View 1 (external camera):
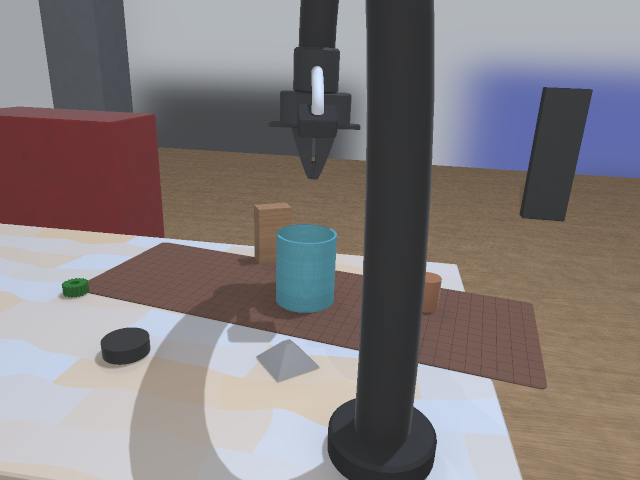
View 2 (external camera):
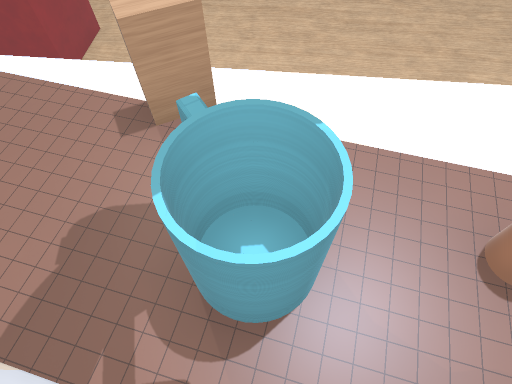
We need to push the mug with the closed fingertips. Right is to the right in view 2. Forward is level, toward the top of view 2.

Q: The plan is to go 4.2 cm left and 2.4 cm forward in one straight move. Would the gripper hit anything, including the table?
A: No
